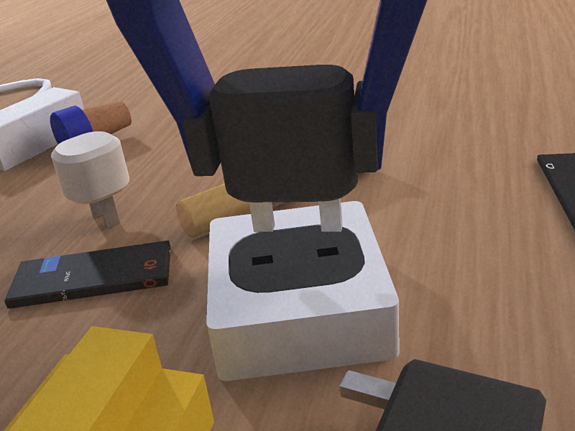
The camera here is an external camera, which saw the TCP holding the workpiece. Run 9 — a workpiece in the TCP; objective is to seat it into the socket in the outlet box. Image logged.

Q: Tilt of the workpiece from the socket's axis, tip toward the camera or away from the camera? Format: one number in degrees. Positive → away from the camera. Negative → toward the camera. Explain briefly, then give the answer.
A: Tip at (298, 229)
50 mm back along its center line: (280, 79)
If it were straight, that would be at (282, 79)
The difference has a component of 0.1 px toward the camera
At about 1.18 px/mm, that's 0.1 / 1.18 = 0.1 mm
Its upper end leans asin(0.1 / 50) = 0° that way
Answer: 0
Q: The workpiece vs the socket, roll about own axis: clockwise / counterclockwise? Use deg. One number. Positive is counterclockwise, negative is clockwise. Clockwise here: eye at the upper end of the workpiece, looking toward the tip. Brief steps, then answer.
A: Across its tip, its midline runs from (255, 229) to (342, 229)
Matched to the socket, that would run from (254, 235) to (341, 223)
So it's rolled about 14° clockwise
Answer: -14
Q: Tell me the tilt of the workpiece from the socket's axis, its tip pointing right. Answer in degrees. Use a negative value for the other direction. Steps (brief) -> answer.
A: Tip at (298, 229)
50 mm back along its center line: (280, 79)
If it were straight, that would be at (282, 79)
The difference has a component of 2.7 px left
At about 3.57 px/mm, that's 2.7 / 3.57 = 0.8 mm
Its upper end leans asin(0.8 / 50) = 1° that way, so its tip points right
Answer: 1
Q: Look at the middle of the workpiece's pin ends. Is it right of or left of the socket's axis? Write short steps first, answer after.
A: Tip at (298, 229), socket at (295, 256)
Gap along the axis ≈ 11.8 mm
Pushed straight in, it lands at (301, 259)
Its miss has a component of 5.6 px right
Scale that way ≈ 3.01 px/mm
Offset = 5.6 / 3.01 = 1.9 mm
Answer: right
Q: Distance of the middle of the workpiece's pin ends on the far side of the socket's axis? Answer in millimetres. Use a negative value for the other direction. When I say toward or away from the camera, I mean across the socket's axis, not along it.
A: -2.4
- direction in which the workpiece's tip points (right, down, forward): [0.12, 0.85, 0.52]
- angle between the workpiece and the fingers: 0°
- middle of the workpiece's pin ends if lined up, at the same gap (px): (291, 226)
